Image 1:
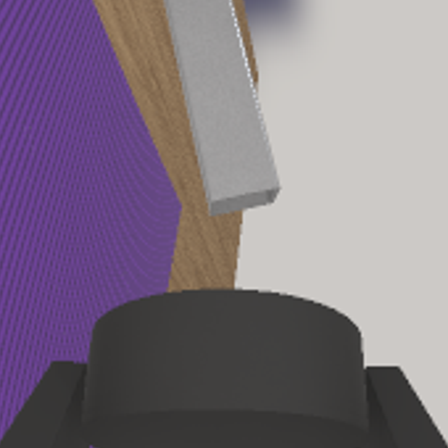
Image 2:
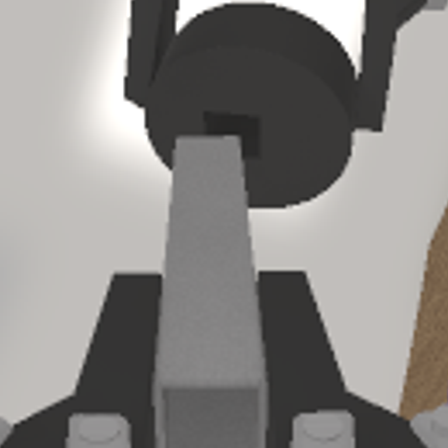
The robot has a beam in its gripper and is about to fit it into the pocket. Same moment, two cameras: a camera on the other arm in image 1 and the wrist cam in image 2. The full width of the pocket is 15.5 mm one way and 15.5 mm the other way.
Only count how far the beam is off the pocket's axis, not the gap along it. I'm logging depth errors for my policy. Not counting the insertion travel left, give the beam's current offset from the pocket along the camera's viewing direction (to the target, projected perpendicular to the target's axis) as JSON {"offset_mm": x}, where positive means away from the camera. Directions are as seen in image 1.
{"offset_mm": -15}

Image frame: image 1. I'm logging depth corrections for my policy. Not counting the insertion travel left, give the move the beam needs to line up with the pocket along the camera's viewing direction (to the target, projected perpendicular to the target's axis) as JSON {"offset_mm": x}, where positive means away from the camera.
{"offset_mm": 15}

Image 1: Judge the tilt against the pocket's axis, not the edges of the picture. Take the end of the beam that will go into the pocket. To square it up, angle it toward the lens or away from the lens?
Toward the lens

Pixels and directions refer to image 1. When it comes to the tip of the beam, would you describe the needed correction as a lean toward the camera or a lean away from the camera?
Toward

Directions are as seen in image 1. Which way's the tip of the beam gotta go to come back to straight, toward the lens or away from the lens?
Toward

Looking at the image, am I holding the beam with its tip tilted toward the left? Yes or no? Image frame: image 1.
No

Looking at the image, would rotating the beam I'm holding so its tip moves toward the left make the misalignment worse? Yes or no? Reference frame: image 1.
No
